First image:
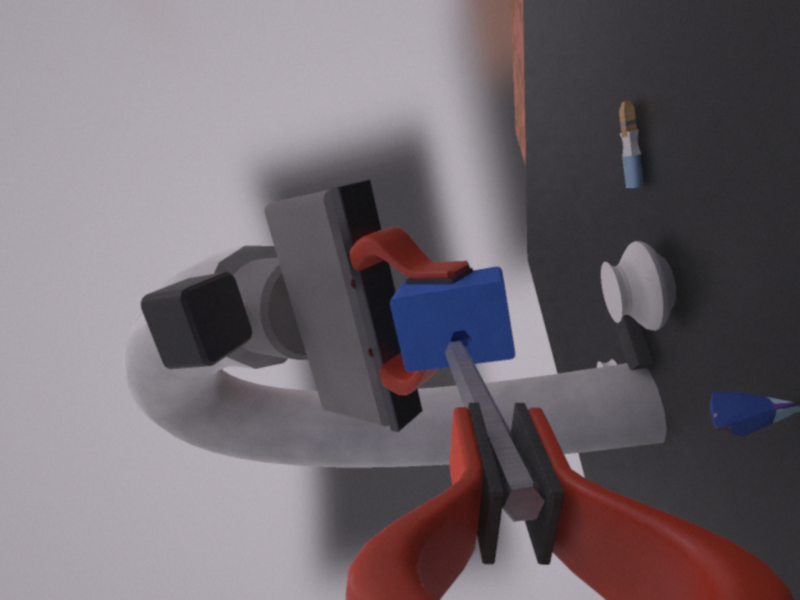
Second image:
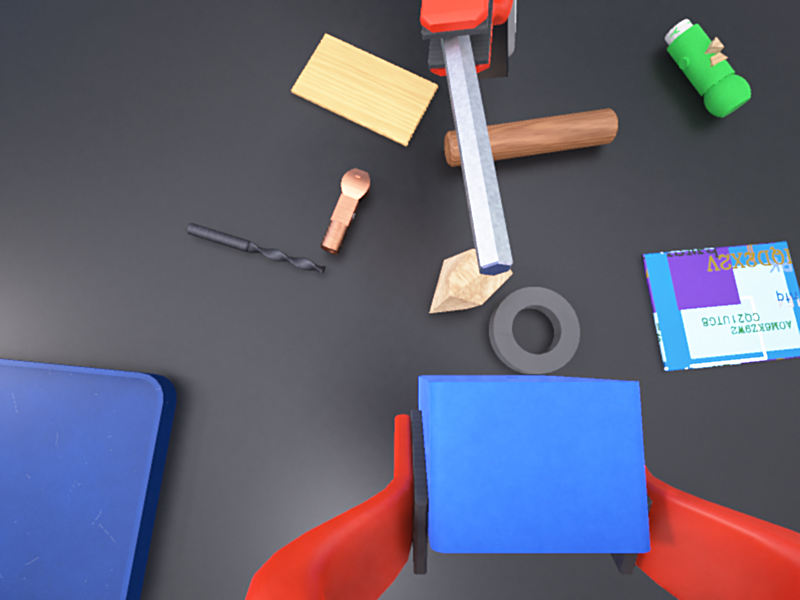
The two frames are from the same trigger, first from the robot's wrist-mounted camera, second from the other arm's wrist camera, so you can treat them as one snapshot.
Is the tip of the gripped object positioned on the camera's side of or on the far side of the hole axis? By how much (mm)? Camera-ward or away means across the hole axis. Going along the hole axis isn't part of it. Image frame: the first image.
camera's side, 4.7 mm

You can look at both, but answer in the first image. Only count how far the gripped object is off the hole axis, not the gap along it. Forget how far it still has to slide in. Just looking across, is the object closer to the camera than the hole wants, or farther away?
closer

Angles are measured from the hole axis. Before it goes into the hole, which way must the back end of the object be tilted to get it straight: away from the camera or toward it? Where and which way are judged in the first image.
The back end must be tilted 8° away from the camera.

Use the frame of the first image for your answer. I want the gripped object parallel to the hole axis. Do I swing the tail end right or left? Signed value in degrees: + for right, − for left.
-9

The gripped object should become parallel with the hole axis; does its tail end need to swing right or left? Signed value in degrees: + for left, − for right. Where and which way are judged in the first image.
9
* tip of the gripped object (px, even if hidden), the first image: [455, 350]
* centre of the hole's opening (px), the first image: [460, 339]
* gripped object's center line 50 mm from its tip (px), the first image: [484, 414]
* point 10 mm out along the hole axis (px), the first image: [459, 349]
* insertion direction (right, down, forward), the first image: [0.17, -0.31, 0.93]
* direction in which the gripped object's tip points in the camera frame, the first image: [0.00, -0.19, 0.98]
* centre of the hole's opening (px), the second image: [523, 377]
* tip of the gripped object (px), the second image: [495, 269]
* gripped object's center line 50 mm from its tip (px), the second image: [461, 78]
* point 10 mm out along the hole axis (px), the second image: [522, 327]
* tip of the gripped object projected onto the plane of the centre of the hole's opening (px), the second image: [499, 377]
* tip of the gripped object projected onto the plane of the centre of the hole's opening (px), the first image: [458, 327]

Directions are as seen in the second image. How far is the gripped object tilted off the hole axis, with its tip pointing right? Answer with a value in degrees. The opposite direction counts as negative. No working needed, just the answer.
8

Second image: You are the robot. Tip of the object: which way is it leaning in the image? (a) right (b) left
a
